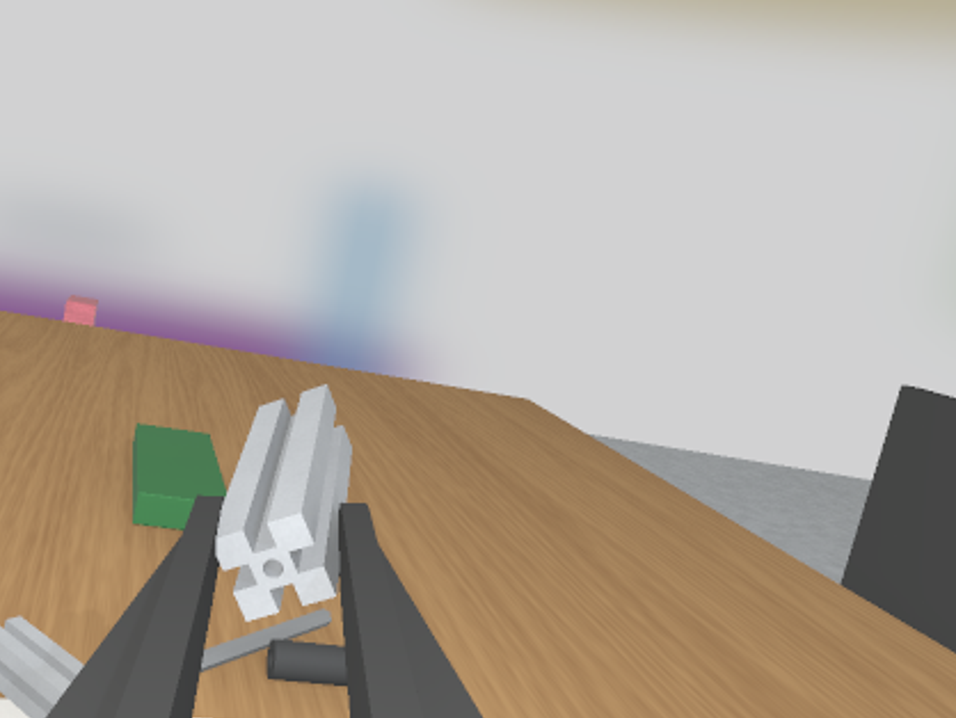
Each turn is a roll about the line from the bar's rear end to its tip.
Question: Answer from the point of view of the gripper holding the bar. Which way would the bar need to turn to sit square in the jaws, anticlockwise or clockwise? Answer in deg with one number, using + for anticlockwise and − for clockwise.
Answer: -24
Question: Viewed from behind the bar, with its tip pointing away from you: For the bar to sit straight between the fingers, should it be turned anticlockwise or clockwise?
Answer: clockwise
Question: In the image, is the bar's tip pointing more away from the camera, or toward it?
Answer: away
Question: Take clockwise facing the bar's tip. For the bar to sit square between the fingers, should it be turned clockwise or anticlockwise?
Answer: anticlockwise
